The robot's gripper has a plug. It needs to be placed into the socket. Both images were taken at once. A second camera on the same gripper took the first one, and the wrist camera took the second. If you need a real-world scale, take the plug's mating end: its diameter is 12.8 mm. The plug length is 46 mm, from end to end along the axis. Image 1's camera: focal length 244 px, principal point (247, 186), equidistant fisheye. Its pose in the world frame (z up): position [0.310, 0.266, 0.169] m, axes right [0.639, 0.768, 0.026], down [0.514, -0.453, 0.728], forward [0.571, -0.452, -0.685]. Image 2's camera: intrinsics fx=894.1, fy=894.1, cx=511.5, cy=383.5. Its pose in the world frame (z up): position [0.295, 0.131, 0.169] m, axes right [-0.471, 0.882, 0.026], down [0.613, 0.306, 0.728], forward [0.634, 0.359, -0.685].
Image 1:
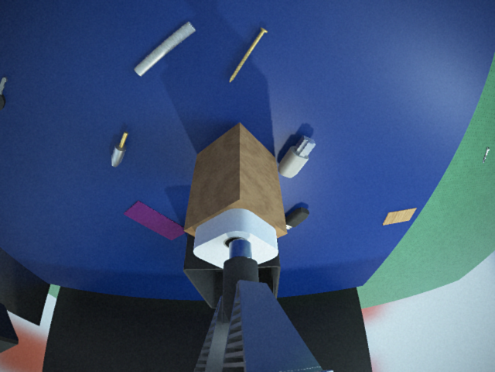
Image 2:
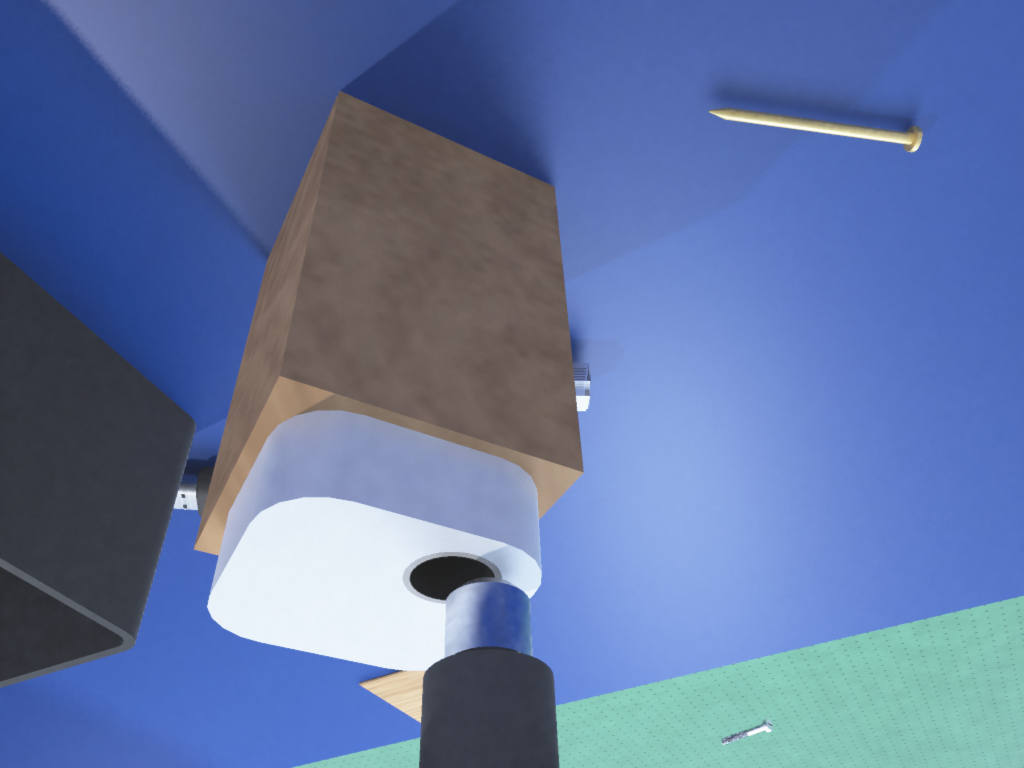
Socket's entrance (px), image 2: (452, 579)
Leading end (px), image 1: (240, 242)

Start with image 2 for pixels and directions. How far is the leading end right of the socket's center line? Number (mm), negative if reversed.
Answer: 5.4

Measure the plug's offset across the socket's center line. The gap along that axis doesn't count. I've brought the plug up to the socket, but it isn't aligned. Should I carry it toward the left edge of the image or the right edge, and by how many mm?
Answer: The left edge, 5.4 mm
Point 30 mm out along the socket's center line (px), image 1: (236, 291)
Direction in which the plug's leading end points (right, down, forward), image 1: [-0.03, -0.73, 0.68]
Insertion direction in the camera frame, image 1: [-0.03, -0.73, 0.68]
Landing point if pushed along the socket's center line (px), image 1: (240, 239)
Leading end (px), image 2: (487, 592)
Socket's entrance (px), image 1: (236, 243)
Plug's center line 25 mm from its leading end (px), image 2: (489, 758)
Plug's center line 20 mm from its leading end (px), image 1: (240, 274)
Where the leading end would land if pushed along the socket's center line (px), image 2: (487, 580)
